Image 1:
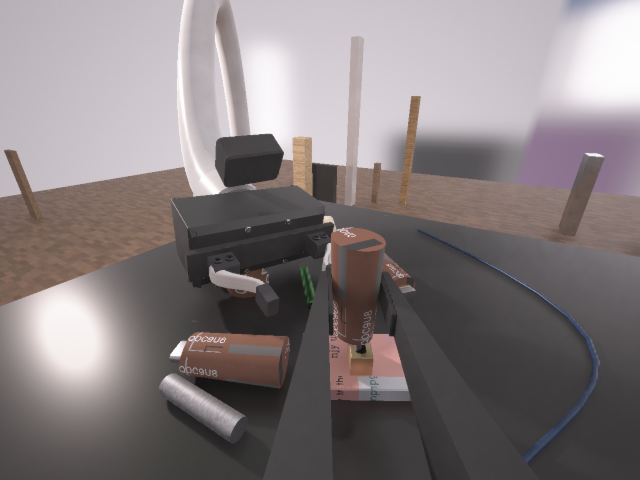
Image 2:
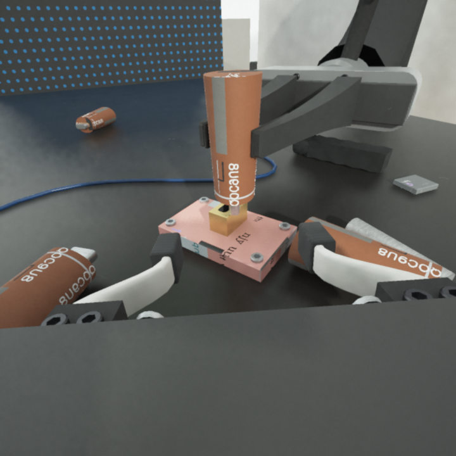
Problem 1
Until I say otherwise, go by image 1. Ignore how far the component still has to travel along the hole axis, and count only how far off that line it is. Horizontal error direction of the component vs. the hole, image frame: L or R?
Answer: L
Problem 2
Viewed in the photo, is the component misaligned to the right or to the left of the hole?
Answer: Left
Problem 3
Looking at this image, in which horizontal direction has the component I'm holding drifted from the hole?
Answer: To the left.
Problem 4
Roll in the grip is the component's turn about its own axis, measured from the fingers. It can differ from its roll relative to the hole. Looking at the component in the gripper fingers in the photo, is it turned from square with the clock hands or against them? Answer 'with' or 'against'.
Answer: against
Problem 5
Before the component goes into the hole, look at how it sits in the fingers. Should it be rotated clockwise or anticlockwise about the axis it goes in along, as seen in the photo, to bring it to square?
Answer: It should be rotated clockwise.
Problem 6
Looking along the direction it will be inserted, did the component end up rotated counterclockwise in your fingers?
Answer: Yes
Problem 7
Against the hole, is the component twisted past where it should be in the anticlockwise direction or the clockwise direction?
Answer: anticlockwise
